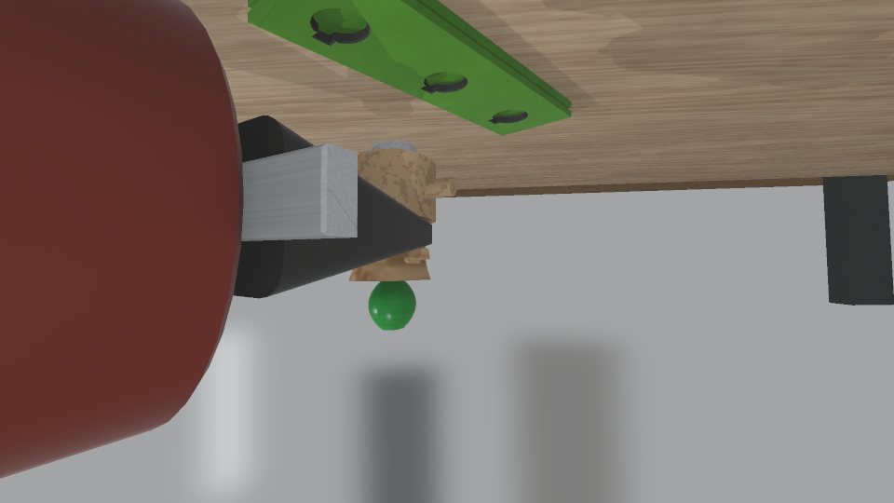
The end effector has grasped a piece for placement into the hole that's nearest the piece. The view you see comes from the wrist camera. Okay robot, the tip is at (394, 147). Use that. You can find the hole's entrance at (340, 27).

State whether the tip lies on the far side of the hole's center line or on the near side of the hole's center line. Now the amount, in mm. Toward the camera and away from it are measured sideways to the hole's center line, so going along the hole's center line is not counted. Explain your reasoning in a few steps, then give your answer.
Tip at (394, 147), hole at (340, 27)
Gap along the axis ≈ 40.8 mm
Pushed straight in, it lands at (392, 42)
Its miss has a component of 9.8 px to the far side
Scale that way ≈ 1.59 px/mm
Offset = 9.8 / 1.59 = 6.2 mm
Answer: 6.2 mm to the far side

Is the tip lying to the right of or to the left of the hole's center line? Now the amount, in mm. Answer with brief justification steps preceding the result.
Tip at (394, 147), hole at (340, 27)
Gap along the axis ≈ 40.8 mm
Pushed straight in, it lands at (392, 42)
Its miss has a component of 51.9 px right
Scale that way ≈ 2.77 px/mm
Offset = 51.9 / 2.77 = 18.7 mm
Answer: 18.7 mm right

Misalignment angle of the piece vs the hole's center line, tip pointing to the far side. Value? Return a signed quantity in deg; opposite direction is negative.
1

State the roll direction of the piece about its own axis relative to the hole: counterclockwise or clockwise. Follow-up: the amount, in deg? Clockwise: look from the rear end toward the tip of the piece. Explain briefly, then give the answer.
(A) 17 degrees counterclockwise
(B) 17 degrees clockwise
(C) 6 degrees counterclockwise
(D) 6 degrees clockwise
Across its tip, its midline runs from (373, 150) to (416, 144)
Matched to the hole, that would run from (378, 152) to (411, 142)
So it's rolled about 17° clockwise
Answer: B

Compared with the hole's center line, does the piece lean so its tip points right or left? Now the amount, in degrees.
1 degree right
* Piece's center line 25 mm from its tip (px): (393, 213)
